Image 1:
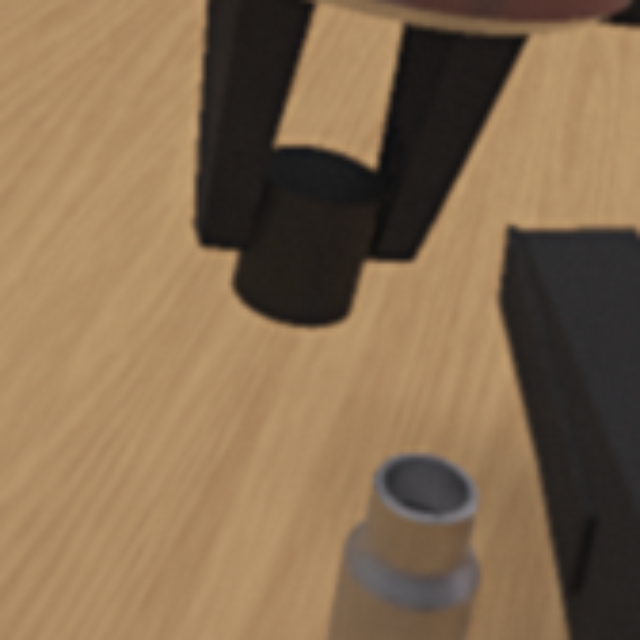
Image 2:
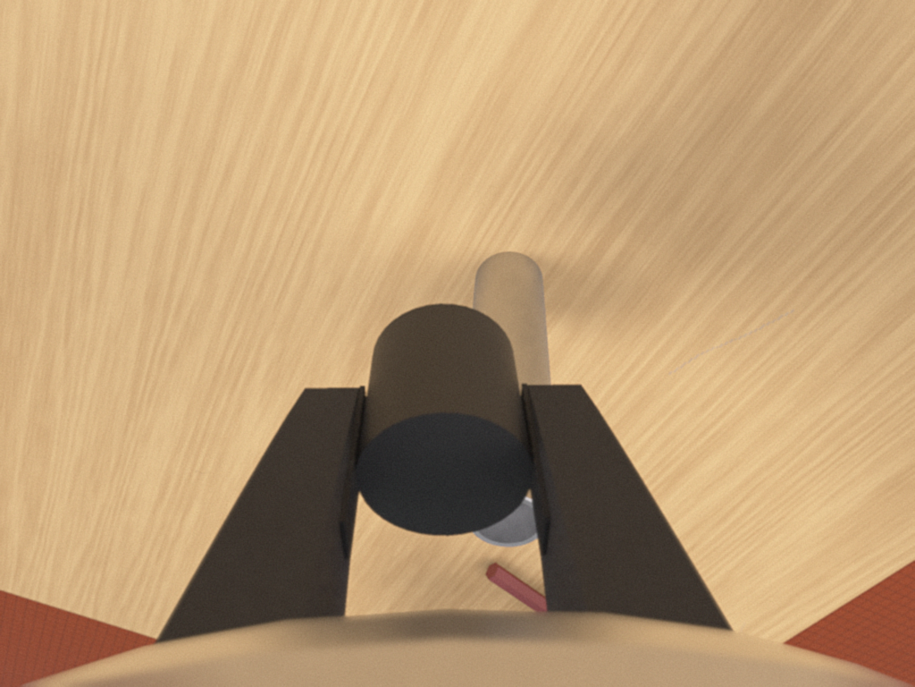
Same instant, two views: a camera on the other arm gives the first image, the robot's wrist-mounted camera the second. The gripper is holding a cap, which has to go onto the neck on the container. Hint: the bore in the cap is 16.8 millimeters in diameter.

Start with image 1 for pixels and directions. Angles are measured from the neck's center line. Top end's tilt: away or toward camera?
away
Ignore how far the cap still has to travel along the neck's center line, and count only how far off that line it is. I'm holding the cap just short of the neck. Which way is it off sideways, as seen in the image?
Left.
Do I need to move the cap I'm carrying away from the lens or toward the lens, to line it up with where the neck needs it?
I need to move it toward the lens.
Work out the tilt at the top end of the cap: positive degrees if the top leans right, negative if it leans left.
+4.9°
